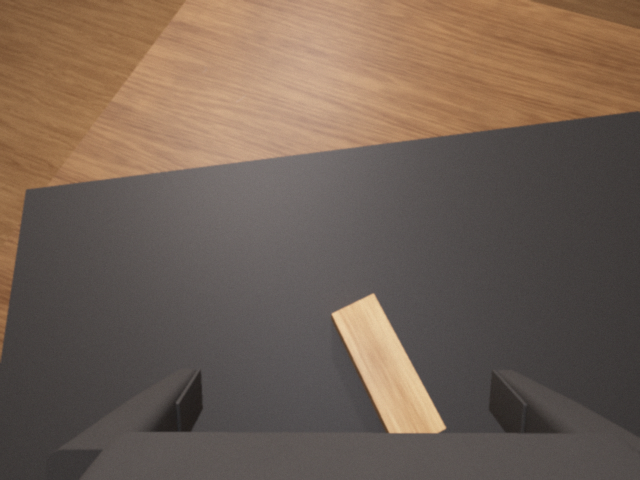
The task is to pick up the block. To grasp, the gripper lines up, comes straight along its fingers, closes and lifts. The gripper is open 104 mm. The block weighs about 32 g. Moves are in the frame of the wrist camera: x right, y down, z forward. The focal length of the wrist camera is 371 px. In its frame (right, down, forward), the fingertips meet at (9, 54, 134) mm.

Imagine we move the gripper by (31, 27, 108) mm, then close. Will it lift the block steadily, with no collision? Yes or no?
Yes

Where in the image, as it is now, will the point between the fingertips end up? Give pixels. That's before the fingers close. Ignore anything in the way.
(382, 363)

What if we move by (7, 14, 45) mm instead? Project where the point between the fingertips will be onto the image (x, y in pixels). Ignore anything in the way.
(354, 380)

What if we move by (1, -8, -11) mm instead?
(351, 378)
